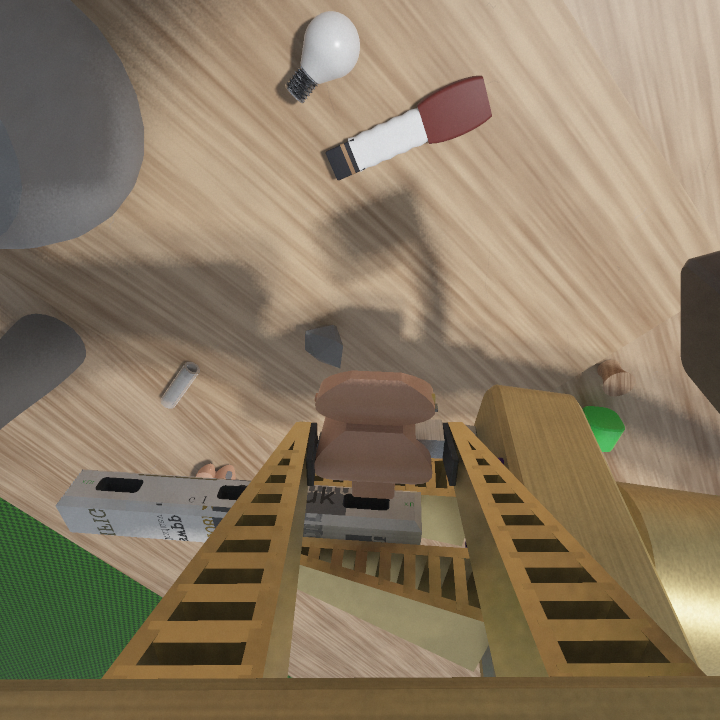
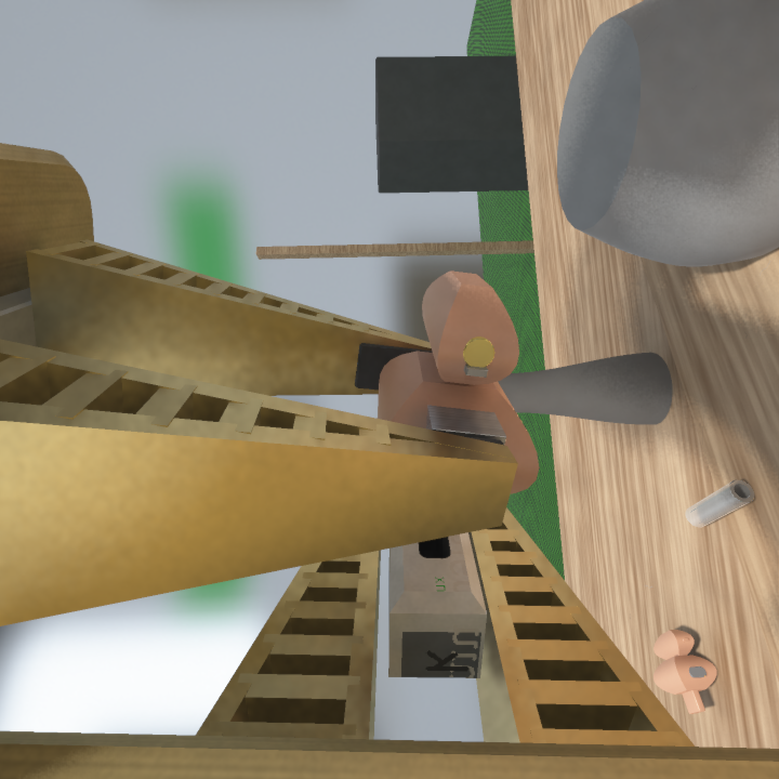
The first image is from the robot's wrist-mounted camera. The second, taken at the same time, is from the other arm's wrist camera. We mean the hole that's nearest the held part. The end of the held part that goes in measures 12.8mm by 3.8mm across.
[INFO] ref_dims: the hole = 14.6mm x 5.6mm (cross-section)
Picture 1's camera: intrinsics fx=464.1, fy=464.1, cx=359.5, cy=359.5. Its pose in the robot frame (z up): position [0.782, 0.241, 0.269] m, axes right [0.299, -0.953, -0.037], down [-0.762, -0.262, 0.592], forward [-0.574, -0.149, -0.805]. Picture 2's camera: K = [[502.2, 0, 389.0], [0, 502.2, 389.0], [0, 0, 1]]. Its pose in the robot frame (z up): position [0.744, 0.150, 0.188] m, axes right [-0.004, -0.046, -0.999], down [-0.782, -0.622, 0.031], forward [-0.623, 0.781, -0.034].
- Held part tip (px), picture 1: (373, 493)
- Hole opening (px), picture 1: (366, 501)
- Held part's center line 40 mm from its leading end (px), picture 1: (375, 380)
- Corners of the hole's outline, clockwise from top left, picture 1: (344, 493), (389, 496), (389, 511), (342, 507)
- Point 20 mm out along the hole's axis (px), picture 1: (367, 457)
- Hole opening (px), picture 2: (432, 531)
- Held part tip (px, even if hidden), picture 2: (428, 513)
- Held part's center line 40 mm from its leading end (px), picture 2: (467, 289)
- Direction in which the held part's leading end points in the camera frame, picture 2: [-0.12, 0.93, 0.35]
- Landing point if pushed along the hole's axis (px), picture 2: (427, 539)
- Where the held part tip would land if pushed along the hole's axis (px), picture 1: (372, 505)
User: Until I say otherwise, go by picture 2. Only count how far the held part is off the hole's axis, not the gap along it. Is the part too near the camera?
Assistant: Yes
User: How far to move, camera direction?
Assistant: 2.2 mm away from the camera.
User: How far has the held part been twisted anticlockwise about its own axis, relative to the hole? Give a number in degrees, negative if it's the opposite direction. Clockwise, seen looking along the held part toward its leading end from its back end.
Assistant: 0
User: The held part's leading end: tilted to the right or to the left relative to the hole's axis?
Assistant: Left
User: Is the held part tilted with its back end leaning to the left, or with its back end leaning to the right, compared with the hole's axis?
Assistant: Right
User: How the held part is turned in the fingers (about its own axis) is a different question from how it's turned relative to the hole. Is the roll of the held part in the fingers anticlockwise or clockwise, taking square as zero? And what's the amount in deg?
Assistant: Clockwise, 5°
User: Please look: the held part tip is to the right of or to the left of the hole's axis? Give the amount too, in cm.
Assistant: Left, 0.09 cm
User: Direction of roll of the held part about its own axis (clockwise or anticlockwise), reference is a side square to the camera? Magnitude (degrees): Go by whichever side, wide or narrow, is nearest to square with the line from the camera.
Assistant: Anticlockwise, 10°
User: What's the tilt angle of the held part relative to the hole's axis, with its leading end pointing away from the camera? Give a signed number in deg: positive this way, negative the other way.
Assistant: -1
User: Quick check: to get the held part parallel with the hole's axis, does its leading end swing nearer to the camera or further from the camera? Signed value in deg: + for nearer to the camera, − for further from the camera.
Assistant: -1
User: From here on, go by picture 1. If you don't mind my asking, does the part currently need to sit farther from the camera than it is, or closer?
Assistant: farther
